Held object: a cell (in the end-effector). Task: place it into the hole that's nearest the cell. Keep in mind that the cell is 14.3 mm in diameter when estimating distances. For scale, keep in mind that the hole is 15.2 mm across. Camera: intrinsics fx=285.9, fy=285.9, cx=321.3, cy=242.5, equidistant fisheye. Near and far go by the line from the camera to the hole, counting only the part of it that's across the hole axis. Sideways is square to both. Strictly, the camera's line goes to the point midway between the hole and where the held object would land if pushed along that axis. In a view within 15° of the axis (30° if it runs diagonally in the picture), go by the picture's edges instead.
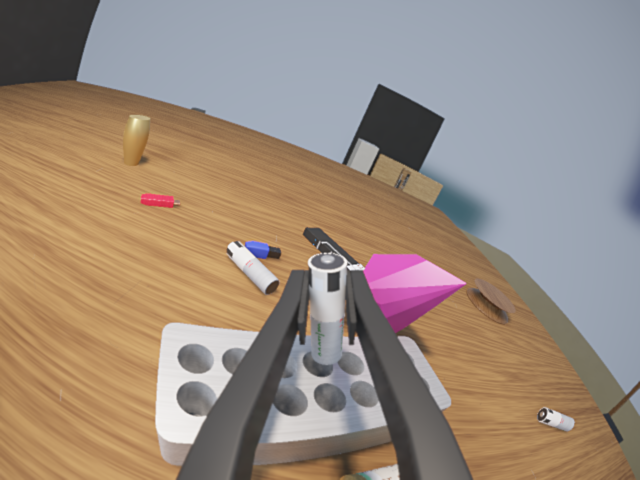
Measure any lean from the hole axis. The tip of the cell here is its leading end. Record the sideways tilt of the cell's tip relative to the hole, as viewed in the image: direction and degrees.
Right, 21°

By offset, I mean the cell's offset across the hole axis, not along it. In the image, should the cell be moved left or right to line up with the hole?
Left

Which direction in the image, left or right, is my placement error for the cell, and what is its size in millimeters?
Right, 0.8 mm

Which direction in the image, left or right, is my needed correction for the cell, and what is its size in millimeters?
Left, 0.8 mm

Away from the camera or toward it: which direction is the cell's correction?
Toward the camera.

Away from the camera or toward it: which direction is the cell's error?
Away from the camera.

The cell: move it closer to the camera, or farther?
Closer
